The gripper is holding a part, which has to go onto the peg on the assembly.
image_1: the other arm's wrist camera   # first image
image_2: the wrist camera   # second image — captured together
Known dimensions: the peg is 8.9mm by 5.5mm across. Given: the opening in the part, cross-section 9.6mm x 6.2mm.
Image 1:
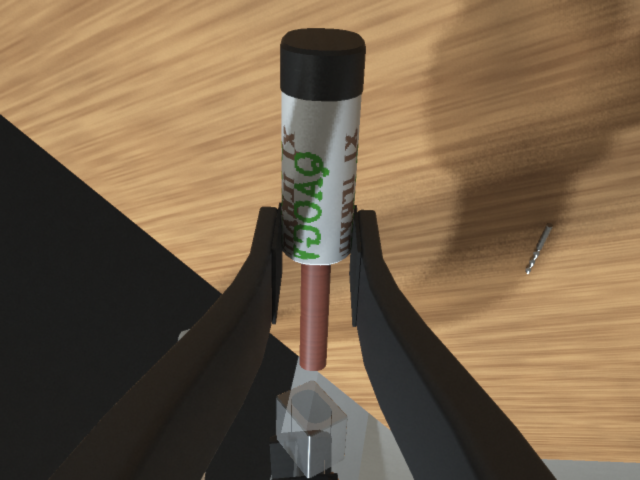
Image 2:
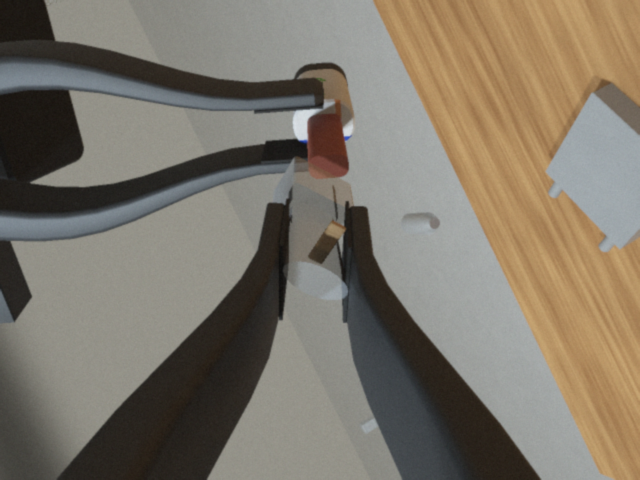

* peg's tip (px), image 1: [313, 355]
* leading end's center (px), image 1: [311, 406]
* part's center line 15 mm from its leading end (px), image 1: [309, 455]
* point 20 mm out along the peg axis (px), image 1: [311, 425]
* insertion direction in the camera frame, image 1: [0.03, -0.86, -0.51]
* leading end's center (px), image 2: [311, 188]
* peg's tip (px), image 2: [328, 166]
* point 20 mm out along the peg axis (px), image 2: [333, 209]
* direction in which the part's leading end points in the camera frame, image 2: [-0.03, -0.51, 0.86]
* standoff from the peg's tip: 10.2 mm
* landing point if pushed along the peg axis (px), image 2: [311, 168]
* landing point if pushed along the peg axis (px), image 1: [312, 368]

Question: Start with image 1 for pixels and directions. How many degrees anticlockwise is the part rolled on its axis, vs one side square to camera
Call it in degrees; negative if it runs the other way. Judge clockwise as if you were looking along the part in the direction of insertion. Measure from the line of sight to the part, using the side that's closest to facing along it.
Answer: -34.9

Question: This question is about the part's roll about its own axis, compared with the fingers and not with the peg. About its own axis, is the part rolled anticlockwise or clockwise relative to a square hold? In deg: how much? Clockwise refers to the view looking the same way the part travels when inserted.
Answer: 28.2° clockwise

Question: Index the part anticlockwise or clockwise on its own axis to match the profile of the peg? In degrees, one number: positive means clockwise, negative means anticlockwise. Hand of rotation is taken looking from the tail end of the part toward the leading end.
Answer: -34.9

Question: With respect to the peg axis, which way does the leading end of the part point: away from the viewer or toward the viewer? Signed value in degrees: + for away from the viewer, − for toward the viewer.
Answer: 0.0

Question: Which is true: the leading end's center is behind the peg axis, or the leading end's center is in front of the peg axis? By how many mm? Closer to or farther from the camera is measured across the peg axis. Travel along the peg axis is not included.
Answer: 3.9 mm in front

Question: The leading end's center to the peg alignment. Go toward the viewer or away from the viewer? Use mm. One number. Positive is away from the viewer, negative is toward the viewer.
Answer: 3.9
